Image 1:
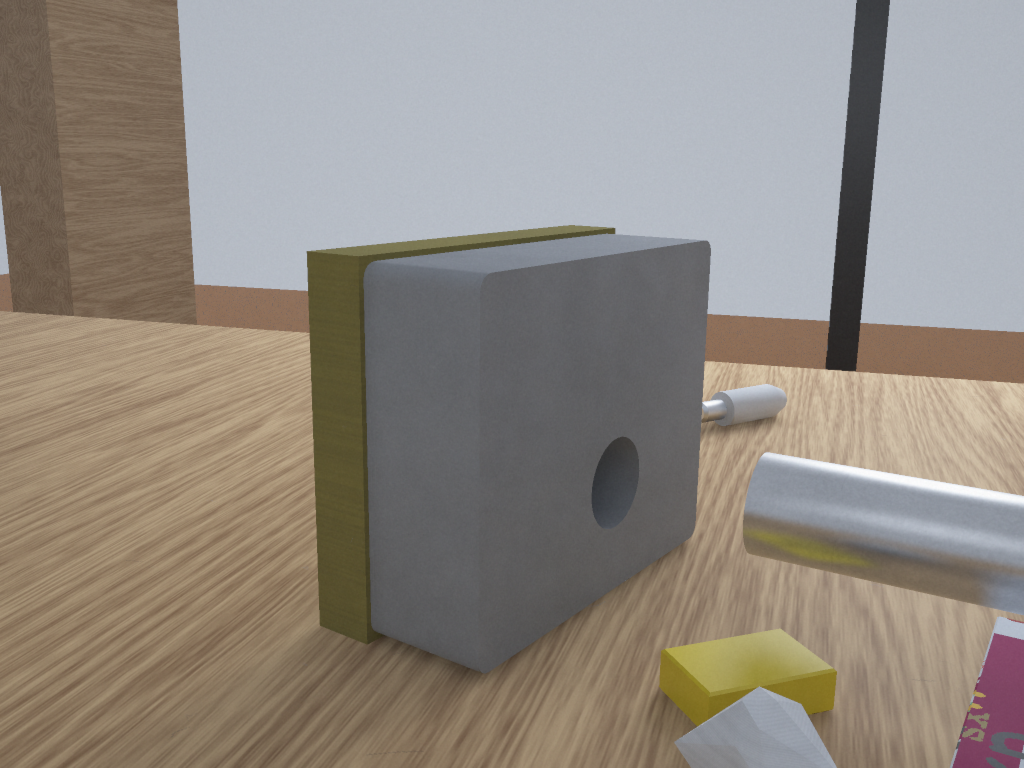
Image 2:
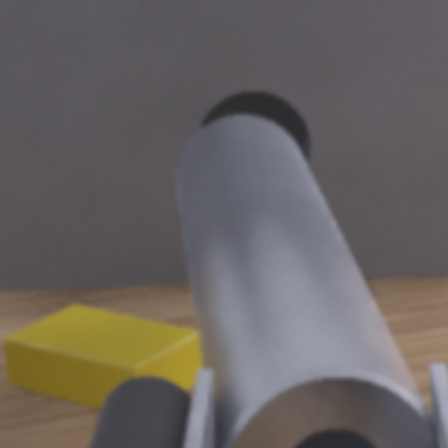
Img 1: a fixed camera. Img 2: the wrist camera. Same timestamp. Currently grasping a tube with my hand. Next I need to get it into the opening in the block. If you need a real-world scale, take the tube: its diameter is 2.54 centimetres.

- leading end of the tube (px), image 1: (759, 503)
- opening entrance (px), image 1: (616, 482)
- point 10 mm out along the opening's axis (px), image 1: (648, 490)
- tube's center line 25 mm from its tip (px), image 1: (864, 523)
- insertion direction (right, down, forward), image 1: [-0.81, -0.14, 0.57]
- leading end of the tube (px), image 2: (240, 179)
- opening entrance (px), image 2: (253, 147)
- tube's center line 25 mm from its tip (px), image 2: (252, 217)
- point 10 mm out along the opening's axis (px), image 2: (253, 159)
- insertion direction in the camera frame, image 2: [0.02, -0.27, 0.96]
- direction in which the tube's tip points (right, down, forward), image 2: [-0.07, -0.28, 0.96]
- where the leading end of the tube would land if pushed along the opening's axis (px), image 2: (243, 130)
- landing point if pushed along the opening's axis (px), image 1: (612, 470)
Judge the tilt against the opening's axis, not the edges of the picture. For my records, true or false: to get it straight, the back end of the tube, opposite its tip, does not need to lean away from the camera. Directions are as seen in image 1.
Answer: True
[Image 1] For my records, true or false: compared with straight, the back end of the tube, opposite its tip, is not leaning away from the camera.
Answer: False
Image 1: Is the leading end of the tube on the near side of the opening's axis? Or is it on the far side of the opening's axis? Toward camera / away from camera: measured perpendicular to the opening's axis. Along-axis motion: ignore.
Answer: near side
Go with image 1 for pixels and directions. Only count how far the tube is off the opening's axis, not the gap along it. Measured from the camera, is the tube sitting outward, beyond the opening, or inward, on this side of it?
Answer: Inward
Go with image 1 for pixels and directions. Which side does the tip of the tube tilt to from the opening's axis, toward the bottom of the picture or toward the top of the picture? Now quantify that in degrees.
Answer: 1.5° down
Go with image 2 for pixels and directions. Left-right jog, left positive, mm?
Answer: -2 mm
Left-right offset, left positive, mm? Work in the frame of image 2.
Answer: 2 mm
